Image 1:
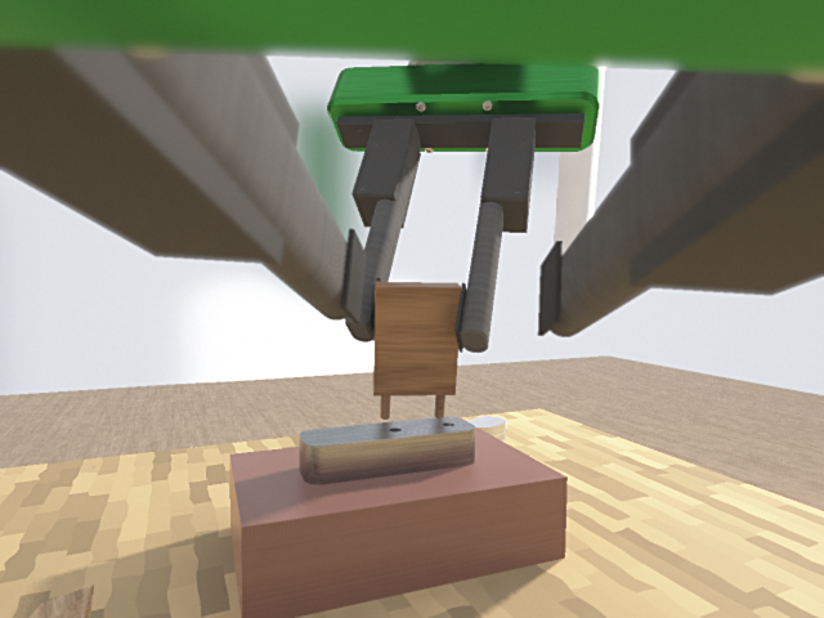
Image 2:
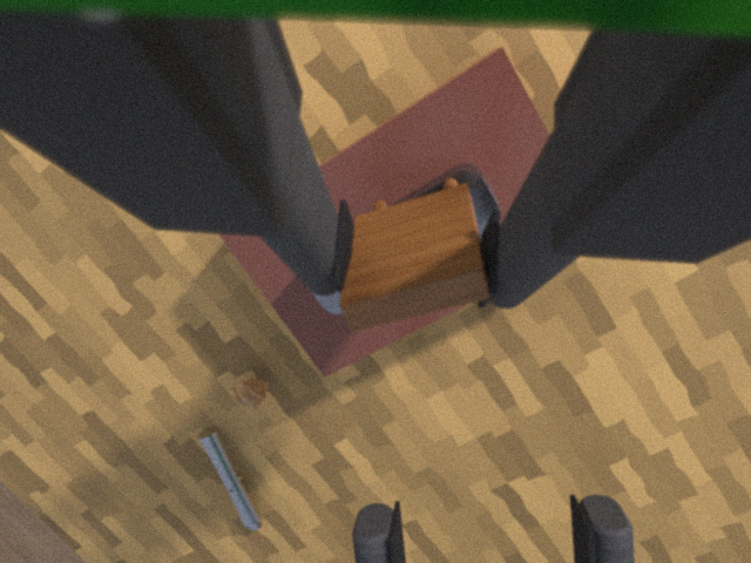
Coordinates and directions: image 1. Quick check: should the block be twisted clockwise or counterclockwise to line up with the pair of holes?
counterclockwise
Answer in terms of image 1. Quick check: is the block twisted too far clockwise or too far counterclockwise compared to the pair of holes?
clockwise
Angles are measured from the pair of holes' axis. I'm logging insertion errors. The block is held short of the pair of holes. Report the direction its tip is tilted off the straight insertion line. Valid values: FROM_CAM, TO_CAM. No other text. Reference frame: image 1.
FROM_CAM
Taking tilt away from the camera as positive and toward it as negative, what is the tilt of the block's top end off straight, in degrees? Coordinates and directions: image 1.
-12.1°
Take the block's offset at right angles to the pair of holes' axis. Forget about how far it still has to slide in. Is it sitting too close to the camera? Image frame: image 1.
No
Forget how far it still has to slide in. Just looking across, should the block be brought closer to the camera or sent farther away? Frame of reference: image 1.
closer
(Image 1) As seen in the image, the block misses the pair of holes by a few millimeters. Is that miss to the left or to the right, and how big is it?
To the left, 4.4 mm
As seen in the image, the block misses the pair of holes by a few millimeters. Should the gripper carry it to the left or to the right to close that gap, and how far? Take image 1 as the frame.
To the right, 4.4 mm
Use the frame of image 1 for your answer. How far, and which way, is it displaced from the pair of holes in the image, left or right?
4.4 mm left
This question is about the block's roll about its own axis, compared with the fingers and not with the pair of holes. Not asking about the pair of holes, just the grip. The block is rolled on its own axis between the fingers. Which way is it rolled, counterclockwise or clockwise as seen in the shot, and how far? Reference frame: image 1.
Counterclockwise, 21.1°
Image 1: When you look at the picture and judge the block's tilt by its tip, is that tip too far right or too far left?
The tip is too far left.
